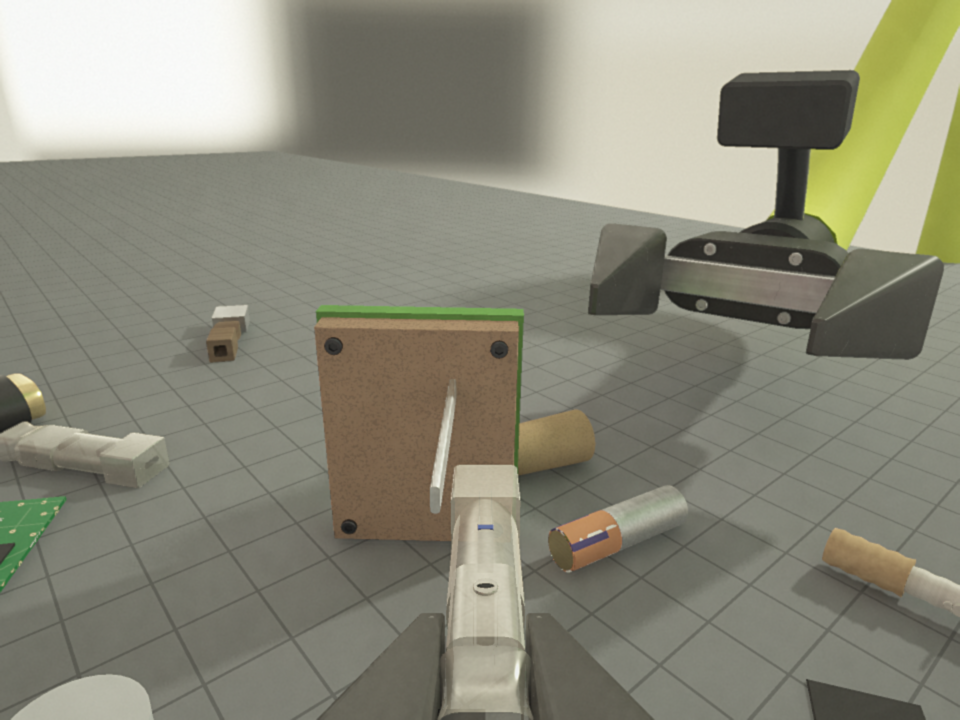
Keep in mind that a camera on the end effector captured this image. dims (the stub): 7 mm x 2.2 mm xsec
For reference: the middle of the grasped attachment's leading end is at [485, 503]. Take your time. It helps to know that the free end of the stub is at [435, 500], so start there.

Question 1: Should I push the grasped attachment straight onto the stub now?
No. Tilt the grasped attachment's back end 7.1 degrees to the far side, pivoting on its leading end. Move the grasped attachment 11 mm left and 2 mm to the far side. Then guide it straight on.
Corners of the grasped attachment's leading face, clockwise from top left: [454, 464], [516, 464], [515, 540], [455, 540]
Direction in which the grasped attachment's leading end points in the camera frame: [0.00, -0.27, 0.96]
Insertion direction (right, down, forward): [0.02, -0.39, 0.92]
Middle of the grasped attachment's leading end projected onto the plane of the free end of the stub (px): [485, 498]
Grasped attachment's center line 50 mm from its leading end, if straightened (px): [478, 709]
